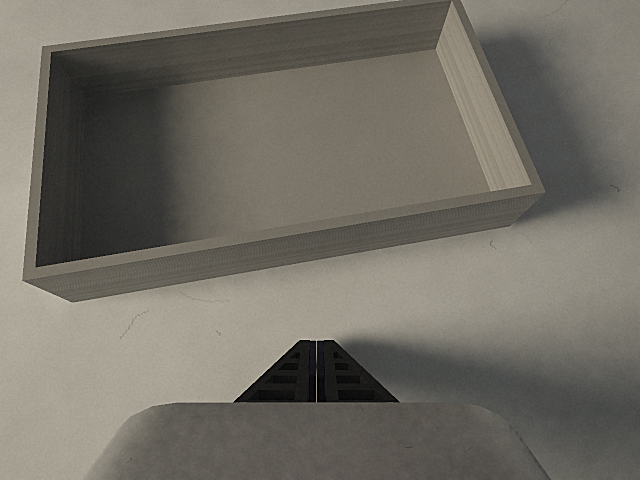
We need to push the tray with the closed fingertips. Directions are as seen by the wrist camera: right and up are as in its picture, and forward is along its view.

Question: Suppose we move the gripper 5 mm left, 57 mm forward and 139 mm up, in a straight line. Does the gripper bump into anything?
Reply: Yes

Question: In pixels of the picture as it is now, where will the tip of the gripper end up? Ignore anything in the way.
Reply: [307, 54]

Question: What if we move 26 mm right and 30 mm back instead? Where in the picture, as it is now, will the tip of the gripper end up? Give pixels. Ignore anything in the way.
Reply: [400, 383]
